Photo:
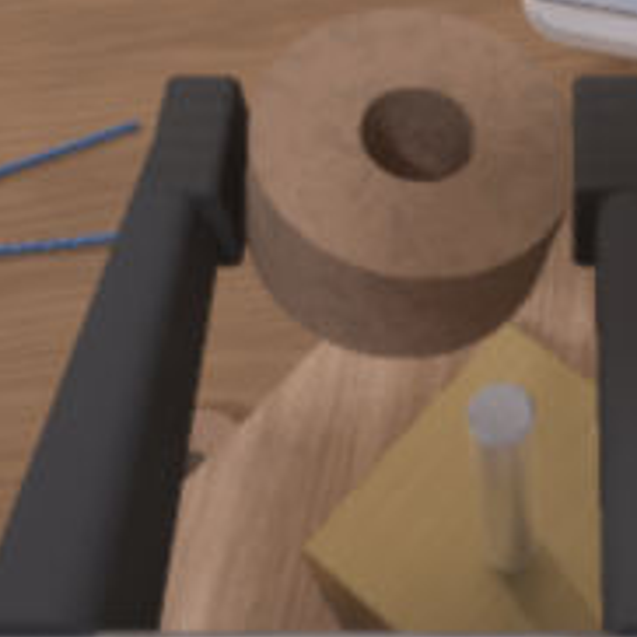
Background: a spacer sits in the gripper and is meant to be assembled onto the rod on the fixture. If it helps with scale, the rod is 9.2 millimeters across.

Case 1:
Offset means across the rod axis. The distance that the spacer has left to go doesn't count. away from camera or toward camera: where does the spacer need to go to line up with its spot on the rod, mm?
toward camera, 4 mm
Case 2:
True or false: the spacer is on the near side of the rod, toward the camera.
False
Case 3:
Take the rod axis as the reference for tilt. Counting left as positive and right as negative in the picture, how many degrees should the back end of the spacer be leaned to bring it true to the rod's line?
12°
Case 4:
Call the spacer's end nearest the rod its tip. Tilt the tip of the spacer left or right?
Right
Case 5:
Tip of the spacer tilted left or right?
Left
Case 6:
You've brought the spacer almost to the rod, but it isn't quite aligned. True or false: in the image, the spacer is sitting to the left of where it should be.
True
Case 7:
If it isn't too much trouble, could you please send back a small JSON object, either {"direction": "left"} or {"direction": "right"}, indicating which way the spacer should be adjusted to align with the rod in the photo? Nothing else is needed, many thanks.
{"direction": "right"}
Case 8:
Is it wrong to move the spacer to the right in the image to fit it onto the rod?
No
